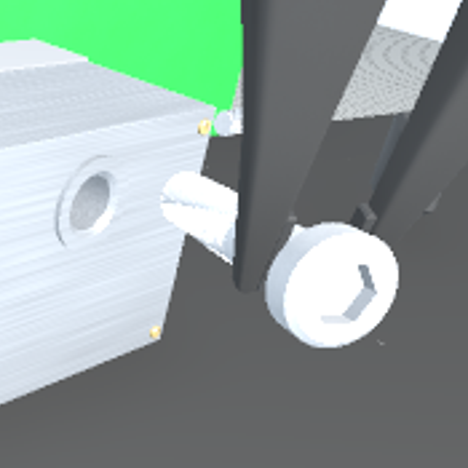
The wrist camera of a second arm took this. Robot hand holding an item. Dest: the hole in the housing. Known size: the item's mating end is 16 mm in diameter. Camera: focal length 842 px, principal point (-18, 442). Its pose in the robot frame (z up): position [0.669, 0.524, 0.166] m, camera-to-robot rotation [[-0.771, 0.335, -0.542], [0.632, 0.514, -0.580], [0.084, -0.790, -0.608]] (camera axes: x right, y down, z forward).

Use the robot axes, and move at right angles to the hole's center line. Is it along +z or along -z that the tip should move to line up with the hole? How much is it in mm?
-z, 6.4 mm

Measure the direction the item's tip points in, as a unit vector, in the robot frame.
[-0.52, -0.83, -0.18]

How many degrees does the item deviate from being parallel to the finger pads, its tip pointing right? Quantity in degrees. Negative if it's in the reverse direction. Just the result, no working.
0

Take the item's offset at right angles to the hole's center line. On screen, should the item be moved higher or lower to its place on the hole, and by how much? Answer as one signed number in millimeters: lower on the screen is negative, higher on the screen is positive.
-13.4 mm

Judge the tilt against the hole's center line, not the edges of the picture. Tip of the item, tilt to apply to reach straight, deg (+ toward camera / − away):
33°

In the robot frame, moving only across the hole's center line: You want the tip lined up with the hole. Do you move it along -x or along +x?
+x

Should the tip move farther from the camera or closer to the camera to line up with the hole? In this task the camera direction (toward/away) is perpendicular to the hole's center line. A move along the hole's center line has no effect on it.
closer
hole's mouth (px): (94, 205)
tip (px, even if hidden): (183, 197)
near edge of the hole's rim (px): (78, 198)
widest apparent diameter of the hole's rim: 59 px
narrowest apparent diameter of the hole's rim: 34 px
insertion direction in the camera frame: [-0.63, -0.51, 0.58]
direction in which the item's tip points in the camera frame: [-0.14, -0.47, 0.87]
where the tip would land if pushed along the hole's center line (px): (136, 176)
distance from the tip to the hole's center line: 19.0 mm
